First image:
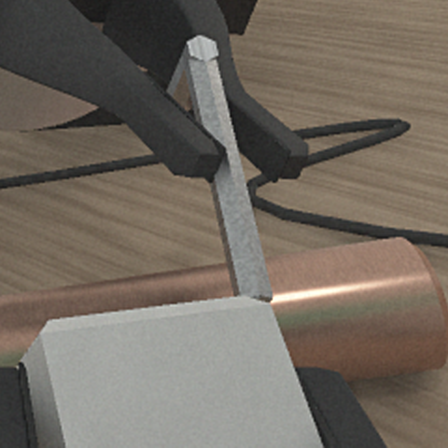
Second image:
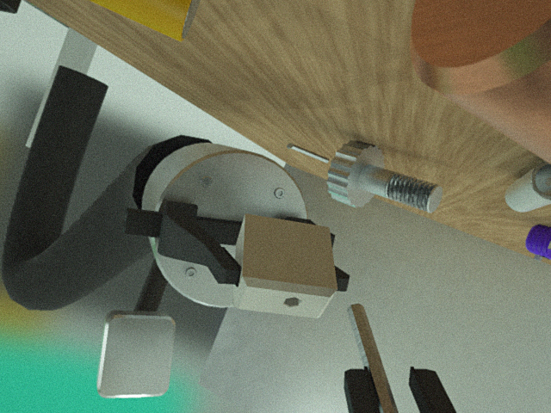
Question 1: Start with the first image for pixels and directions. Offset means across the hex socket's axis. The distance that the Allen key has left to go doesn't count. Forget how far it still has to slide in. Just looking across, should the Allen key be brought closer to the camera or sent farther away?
closer

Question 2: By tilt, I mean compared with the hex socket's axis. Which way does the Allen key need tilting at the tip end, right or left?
Right

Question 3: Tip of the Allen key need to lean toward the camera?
No

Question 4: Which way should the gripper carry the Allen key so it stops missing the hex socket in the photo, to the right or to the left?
It should carry it to the left.

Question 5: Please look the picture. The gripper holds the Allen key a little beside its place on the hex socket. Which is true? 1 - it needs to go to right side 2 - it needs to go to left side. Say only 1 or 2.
2

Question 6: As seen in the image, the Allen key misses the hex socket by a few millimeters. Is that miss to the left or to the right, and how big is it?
To the right, 14.1 mm
